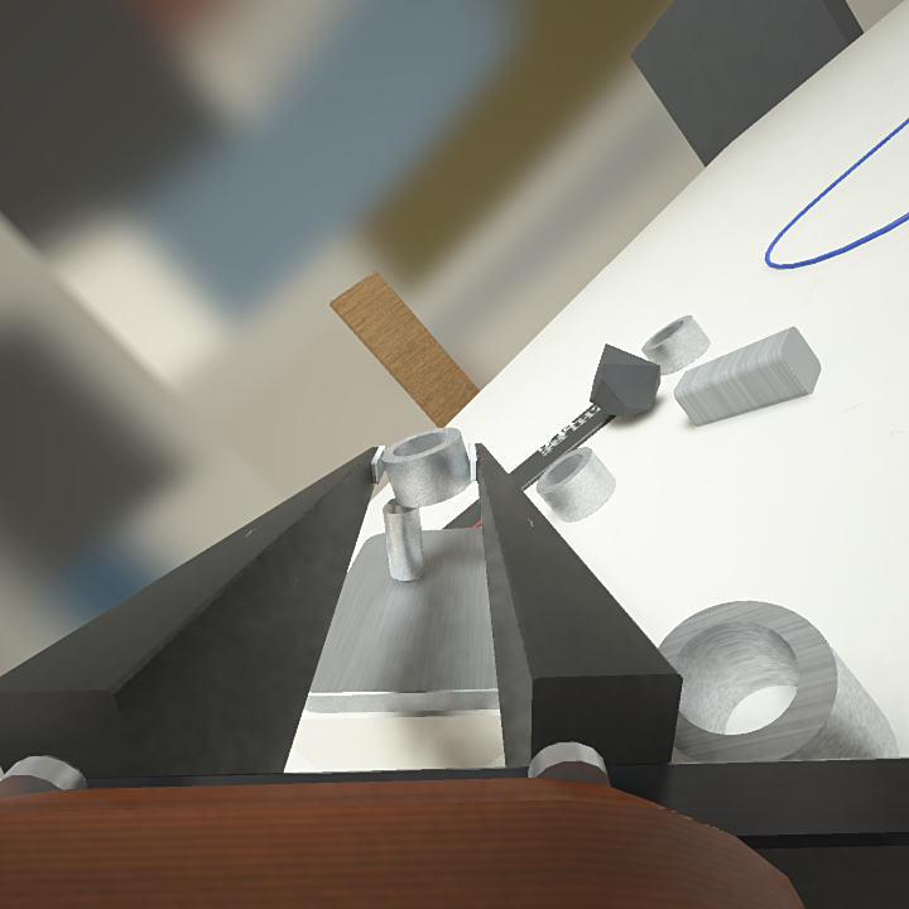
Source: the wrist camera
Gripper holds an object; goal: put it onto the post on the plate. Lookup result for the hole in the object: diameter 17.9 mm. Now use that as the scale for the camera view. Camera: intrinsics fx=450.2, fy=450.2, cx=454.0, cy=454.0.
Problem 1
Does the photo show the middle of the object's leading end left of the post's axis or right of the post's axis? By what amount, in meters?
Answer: right, 0.0117 m

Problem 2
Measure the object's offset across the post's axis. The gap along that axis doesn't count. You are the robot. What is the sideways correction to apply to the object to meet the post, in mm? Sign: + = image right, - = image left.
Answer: -11.7 mm

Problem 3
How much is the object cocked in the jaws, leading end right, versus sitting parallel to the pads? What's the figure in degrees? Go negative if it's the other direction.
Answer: 14

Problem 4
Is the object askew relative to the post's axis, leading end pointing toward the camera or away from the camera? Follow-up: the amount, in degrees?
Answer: away, 3 degrees

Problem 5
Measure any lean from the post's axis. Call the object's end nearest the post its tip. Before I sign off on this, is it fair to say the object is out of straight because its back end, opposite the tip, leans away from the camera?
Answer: No

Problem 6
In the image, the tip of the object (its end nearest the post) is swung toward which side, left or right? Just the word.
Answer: right

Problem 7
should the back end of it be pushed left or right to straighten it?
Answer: right

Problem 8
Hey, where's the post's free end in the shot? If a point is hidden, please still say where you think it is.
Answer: (400, 500)

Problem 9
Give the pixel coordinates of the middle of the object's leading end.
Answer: (435, 487)

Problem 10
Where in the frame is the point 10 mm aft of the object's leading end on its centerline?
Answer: (425, 459)

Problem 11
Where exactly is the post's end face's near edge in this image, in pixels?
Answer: (399, 505)

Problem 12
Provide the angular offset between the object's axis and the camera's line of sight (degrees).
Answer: 68 degrees

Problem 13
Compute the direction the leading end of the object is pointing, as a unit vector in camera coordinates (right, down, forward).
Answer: [0.29, 0.90, 0.33]

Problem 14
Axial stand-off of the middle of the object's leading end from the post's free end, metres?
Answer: 0.0030 m

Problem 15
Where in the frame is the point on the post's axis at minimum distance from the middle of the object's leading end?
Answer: (398, 492)

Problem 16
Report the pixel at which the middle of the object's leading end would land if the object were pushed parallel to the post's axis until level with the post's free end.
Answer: (436, 495)

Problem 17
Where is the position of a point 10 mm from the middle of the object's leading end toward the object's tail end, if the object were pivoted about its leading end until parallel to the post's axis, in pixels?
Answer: (432, 457)
